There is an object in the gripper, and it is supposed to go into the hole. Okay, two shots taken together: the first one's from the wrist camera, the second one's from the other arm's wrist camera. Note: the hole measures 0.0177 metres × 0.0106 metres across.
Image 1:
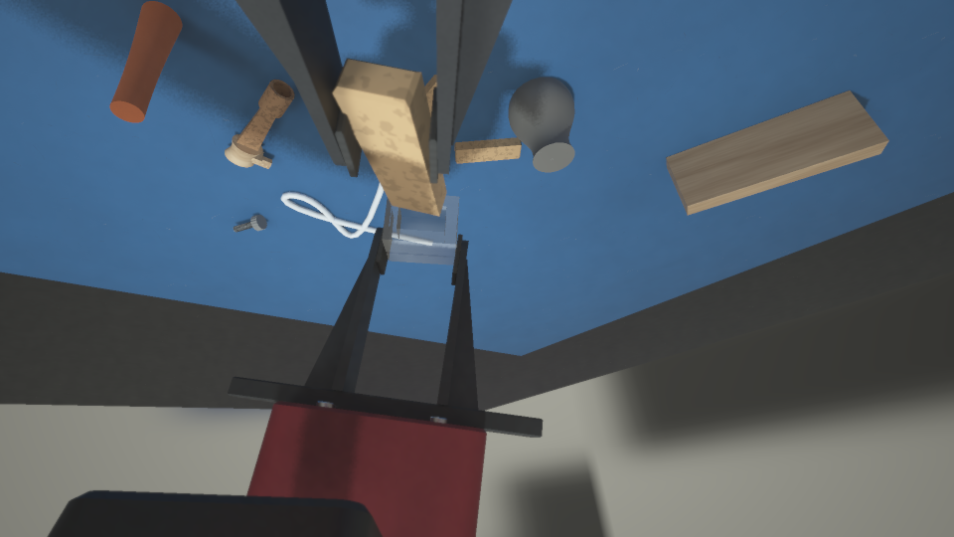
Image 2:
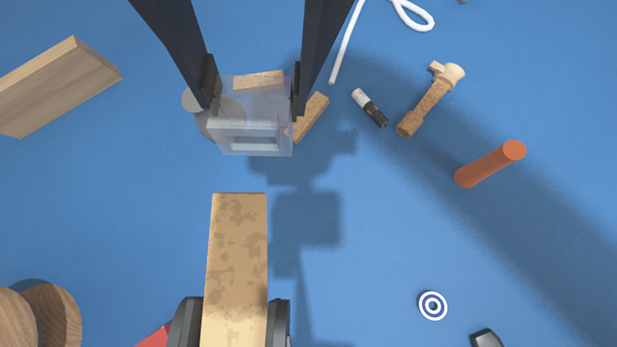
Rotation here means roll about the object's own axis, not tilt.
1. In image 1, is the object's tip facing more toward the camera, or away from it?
Away

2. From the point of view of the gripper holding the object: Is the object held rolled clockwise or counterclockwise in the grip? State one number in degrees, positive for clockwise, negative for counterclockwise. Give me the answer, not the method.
12

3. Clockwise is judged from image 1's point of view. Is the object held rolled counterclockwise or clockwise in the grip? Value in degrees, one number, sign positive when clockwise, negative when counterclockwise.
12
